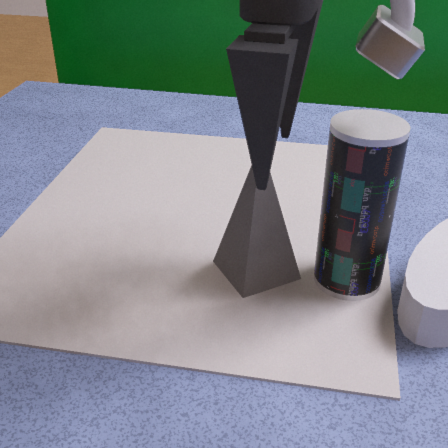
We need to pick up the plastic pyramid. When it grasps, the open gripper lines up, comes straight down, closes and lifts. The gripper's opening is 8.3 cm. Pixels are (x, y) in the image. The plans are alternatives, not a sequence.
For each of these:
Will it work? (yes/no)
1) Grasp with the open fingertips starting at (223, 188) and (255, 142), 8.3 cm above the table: no
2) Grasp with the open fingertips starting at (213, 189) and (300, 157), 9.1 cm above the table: yes
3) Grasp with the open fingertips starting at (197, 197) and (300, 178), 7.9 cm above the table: yes
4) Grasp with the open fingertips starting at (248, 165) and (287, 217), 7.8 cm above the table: yes
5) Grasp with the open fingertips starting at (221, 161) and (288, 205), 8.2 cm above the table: yes
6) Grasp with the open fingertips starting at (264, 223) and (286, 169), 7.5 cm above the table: no
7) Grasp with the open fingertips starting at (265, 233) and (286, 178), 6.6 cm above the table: no
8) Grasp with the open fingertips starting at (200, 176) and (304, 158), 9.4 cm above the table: yes
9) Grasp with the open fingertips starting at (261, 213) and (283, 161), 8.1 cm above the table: no
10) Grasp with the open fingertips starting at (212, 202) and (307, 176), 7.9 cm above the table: yes
